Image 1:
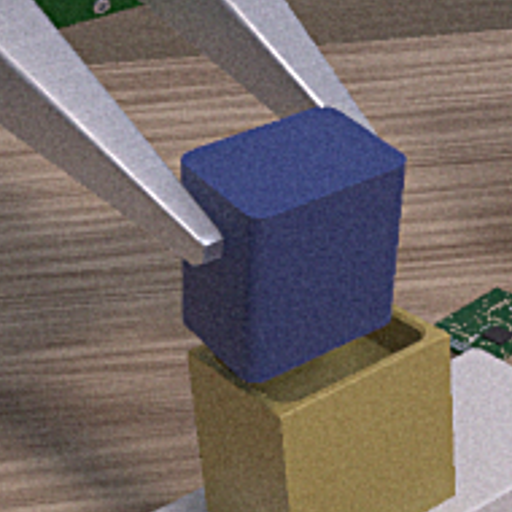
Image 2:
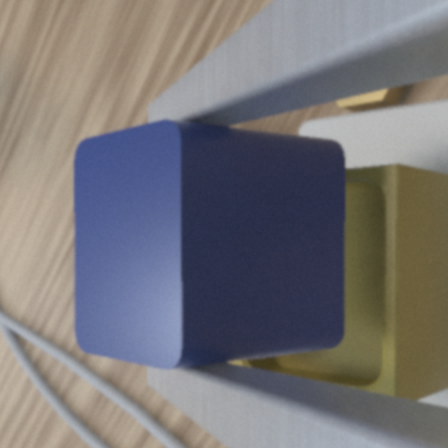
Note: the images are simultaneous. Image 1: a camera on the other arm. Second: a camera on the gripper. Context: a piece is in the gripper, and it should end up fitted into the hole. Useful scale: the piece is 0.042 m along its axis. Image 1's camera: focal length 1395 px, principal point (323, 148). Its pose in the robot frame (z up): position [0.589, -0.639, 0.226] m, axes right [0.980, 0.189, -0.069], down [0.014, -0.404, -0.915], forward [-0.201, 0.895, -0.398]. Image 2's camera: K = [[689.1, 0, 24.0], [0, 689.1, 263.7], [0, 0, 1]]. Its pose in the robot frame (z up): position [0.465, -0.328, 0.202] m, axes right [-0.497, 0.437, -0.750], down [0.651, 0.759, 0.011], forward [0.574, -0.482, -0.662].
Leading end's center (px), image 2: (280, 244)
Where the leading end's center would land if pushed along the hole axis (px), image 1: (290, 356)
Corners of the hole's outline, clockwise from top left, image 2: (243, 190), (381, 180), (379, 390), (242, 371)

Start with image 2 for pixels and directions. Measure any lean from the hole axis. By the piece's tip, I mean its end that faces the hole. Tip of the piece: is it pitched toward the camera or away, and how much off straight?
Toward, 10°

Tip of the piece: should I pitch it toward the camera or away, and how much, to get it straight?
Away, 10°

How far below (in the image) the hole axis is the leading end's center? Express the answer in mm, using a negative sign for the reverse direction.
-8.3

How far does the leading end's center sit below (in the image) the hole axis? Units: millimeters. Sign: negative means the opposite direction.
-8.3
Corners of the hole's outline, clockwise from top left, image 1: (205, 350), (347, 286), (430, 333), (283, 405)
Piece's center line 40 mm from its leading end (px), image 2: (130, 245)
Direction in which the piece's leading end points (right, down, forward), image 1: [-0.05, 0.85, 0.52]
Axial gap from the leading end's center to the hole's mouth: 10.1 mm
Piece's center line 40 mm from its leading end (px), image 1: (294, 166)
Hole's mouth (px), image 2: (306, 283)
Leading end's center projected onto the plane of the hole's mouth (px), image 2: (304, 245)
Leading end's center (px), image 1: (287, 317)
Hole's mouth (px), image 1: (317, 341)
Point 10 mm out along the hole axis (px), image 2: (283, 284)

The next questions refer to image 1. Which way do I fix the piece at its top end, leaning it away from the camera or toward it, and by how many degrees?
Away from the camera, 8°

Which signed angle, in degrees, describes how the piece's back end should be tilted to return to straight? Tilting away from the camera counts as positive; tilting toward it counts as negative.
+8°

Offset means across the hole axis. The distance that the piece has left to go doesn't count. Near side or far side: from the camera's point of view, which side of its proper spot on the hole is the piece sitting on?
Near side

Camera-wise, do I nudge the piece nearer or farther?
farther
